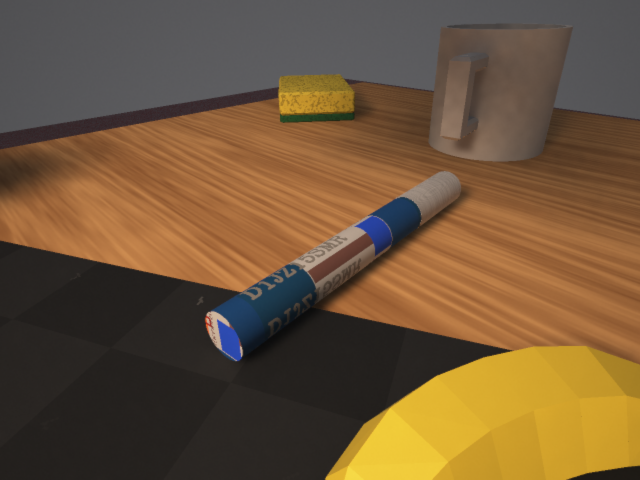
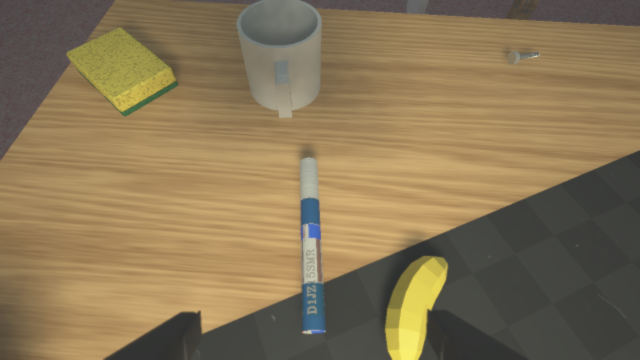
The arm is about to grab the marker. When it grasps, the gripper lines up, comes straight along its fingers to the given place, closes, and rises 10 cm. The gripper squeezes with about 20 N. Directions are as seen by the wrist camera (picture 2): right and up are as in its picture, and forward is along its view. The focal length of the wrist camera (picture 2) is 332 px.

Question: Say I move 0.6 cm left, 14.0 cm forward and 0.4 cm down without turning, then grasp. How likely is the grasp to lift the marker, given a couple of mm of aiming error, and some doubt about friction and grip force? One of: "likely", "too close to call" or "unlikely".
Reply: likely

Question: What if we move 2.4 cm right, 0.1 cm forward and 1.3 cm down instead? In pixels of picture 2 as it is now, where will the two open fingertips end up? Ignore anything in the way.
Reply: (271, 359) and (493, 356)

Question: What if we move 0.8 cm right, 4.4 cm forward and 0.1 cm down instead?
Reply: (250, 286) and (412, 285)

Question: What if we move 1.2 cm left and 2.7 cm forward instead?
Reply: (196, 296) and (379, 295)

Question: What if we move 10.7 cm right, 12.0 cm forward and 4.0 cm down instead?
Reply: (413, 307) and (522, 306)
